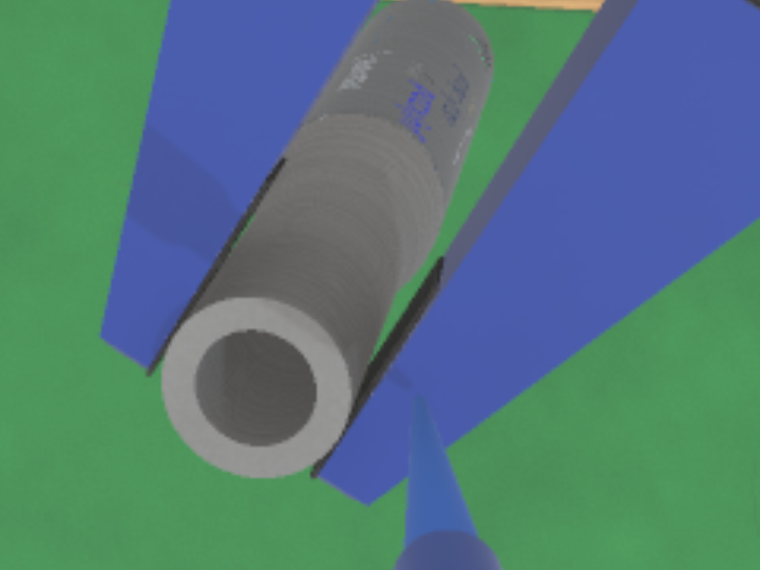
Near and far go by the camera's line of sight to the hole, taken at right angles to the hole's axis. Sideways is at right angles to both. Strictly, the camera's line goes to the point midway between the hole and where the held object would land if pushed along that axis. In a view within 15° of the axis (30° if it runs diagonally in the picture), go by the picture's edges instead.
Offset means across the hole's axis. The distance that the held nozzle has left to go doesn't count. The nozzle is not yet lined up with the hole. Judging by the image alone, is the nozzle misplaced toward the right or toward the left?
Toward the right
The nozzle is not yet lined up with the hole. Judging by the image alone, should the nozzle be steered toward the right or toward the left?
Toward the left
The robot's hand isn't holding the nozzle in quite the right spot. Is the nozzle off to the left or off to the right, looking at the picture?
It's off to the right.
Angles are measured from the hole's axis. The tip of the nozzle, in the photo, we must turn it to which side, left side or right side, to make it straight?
right
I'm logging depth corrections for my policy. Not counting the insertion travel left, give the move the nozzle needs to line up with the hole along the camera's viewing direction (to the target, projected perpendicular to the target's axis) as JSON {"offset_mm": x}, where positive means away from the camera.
{"offset_mm": 5.9}
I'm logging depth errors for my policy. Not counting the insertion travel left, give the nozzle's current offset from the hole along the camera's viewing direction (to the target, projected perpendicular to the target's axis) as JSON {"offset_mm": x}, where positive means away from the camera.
{"offset_mm": -5.9}
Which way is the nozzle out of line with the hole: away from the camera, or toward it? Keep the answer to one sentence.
It is out of line toward the camera.
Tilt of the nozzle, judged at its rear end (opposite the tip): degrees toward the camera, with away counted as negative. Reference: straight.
6.9°
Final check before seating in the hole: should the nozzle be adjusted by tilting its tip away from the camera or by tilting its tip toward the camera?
It should be adjusted by tilting its tip 6.9° toward the camera.
